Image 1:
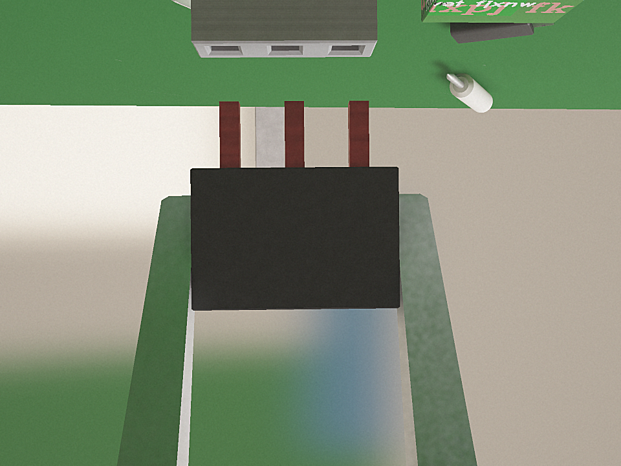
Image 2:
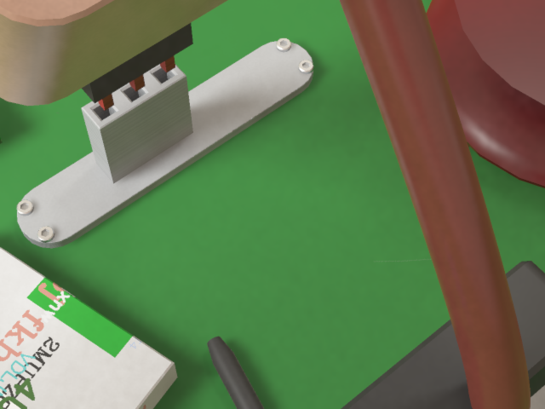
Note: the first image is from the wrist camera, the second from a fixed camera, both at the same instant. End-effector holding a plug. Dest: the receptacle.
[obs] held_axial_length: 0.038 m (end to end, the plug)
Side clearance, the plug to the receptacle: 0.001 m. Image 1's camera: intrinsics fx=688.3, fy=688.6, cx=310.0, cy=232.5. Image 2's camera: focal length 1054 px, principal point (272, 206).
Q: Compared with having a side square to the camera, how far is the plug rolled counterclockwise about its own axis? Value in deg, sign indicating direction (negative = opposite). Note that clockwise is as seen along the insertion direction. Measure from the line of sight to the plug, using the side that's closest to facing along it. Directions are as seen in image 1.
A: 0
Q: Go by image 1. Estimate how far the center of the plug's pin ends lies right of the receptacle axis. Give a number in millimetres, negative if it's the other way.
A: +1.6
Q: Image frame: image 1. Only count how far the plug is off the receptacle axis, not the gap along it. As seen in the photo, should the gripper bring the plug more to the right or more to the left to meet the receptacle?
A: It should bring it more to the left.
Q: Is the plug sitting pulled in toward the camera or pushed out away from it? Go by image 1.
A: Pulled in toward the camera, 6.7 mm.
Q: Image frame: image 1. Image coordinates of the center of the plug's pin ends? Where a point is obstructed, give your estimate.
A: (294, 102)
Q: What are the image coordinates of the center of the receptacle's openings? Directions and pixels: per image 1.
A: (285, 50)
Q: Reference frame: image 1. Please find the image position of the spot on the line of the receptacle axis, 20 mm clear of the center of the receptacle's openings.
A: (286, 152)
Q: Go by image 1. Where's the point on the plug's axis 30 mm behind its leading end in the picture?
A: (295, 263)
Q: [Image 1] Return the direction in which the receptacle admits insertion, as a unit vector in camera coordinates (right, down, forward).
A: [-0.01, -1.00, 0.00]
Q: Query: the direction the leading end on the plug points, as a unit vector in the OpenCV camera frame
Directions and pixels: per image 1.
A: [-0.01, -1.00, 0.00]
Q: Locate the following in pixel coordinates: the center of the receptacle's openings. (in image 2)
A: (134, 91)
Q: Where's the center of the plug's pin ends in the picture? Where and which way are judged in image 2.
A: (137, 85)
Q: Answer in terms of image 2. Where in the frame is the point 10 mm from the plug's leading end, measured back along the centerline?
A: (133, 66)
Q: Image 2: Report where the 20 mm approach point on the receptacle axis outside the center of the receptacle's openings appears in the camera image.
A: (126, 53)
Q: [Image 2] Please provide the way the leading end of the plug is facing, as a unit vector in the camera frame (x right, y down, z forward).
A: [0.00, 0.50, 0.86]
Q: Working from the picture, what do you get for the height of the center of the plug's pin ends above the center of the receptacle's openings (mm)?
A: 11.6 mm
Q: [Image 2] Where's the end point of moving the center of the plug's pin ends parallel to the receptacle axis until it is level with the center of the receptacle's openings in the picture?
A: (141, 106)
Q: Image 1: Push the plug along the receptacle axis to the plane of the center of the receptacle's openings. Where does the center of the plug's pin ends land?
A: (293, 41)
